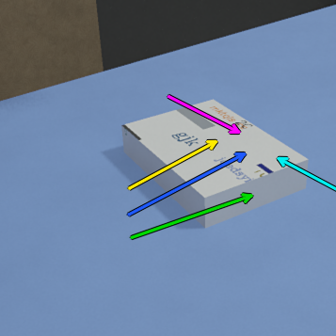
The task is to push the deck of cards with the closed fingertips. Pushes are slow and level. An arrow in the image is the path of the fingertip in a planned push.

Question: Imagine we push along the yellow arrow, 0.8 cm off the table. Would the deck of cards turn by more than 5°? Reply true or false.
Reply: true
